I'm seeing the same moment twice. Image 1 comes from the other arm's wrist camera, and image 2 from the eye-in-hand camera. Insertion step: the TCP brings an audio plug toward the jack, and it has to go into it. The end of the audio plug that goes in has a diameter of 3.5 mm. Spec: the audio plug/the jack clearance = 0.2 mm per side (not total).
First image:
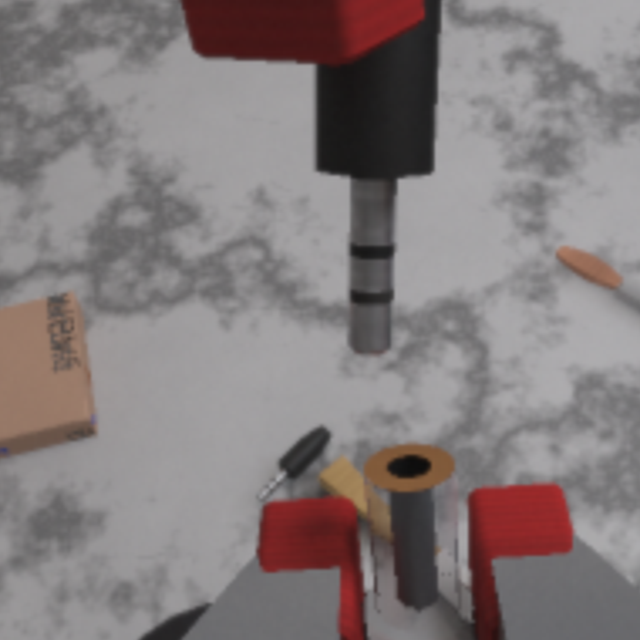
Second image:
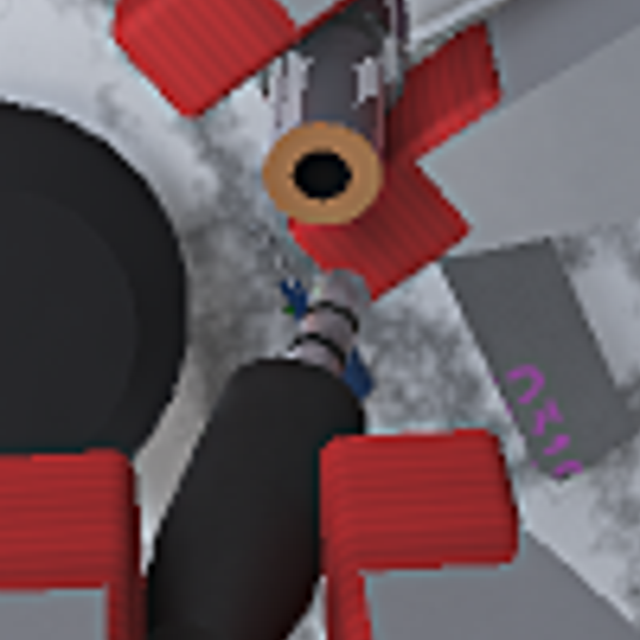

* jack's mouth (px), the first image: (409, 466)
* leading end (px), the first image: (369, 351)
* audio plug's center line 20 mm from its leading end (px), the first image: (376, 84)
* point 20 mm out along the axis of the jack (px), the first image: (394, 241)
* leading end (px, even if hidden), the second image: (344, 288)
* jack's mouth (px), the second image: (321, 174)
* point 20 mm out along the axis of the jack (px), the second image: (305, 344)
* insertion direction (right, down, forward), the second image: [0.14, -0.58, 0.80]
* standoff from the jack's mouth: 11 mm
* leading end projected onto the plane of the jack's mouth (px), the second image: (351, 197)
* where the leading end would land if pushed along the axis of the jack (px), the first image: (379, 472)
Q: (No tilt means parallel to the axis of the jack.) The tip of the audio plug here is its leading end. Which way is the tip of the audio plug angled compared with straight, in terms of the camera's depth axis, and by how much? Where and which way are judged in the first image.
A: Toward the camera, 8°
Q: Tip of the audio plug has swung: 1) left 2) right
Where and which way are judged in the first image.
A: 1
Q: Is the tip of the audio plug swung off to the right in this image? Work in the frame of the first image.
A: No.
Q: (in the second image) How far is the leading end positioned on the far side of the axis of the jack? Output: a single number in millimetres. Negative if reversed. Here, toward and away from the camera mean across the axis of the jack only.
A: +2
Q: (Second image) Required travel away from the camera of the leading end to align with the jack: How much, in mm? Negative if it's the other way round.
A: -2
